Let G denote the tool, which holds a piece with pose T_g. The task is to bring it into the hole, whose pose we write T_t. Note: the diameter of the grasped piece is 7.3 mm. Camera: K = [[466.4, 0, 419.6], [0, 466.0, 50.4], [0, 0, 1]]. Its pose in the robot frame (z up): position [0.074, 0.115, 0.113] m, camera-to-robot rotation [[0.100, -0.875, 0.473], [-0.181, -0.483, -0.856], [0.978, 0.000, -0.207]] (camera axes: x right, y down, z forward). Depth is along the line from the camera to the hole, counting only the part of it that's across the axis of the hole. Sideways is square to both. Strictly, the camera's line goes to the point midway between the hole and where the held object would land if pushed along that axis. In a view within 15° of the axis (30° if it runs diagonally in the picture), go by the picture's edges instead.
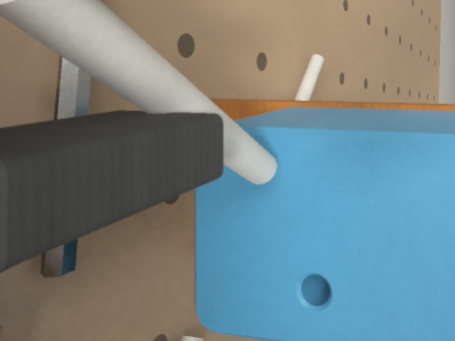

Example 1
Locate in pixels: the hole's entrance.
(314, 292)

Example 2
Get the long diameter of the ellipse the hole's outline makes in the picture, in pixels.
32 px

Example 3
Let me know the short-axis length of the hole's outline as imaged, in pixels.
28 px

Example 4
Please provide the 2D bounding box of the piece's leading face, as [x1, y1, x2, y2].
[245, 153, 276, 184]

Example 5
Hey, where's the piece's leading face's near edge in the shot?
(275, 160)

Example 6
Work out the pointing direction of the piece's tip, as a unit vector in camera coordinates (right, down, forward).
[0.04, 0.48, 0.87]

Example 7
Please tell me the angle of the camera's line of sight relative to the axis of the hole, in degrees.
35.8°

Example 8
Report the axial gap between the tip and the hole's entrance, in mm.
9 mm

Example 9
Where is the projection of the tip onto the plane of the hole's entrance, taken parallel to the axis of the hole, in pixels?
(280, 159)

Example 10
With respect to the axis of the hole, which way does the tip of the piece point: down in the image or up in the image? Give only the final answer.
Down

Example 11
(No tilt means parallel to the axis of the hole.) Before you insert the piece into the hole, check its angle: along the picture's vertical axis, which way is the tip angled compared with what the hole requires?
Down

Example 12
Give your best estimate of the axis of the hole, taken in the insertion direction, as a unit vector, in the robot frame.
[0.48, -0.88, 0.00]

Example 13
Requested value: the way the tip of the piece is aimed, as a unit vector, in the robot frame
[-0.01, -0.99, -0.14]

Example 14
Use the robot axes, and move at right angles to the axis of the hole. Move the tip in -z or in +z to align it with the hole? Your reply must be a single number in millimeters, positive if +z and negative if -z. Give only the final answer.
9

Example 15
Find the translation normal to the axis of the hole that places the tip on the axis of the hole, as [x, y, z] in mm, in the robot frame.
[-28.2, -15.6, 9.1]

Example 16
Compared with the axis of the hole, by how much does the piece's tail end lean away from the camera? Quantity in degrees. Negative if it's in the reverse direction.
-25.6

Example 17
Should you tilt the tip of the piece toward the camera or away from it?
toward

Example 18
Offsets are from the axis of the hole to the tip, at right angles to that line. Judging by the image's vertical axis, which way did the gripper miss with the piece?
Up

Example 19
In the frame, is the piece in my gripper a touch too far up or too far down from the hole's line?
up

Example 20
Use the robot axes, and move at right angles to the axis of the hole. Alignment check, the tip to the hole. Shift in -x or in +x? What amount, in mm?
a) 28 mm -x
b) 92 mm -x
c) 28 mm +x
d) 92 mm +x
a
